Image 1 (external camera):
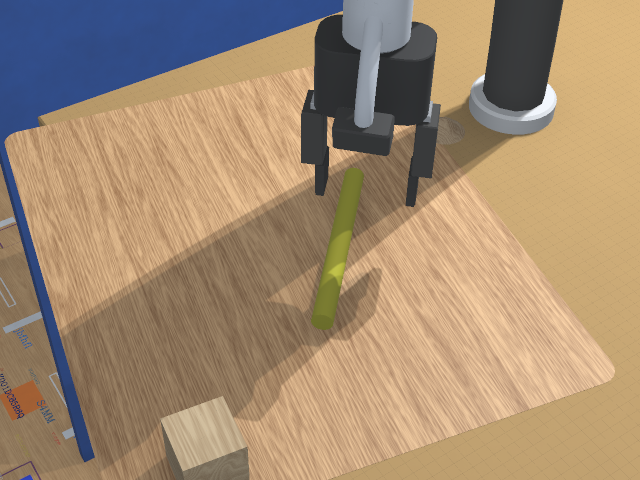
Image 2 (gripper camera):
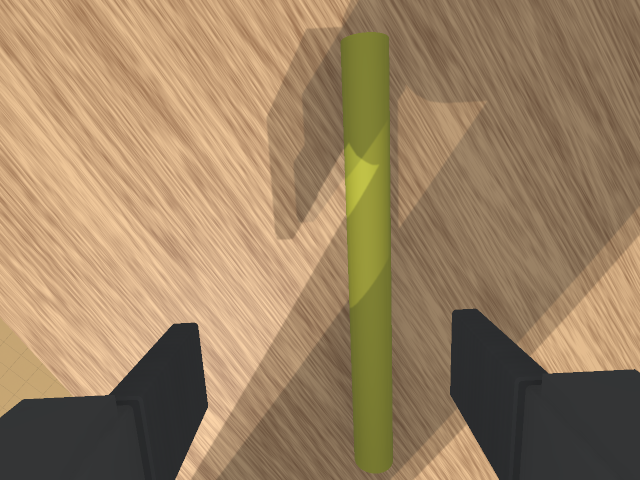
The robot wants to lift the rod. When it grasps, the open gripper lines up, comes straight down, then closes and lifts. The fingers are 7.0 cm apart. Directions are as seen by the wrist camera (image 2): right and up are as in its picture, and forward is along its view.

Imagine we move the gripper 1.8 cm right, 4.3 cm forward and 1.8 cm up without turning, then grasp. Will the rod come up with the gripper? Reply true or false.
false
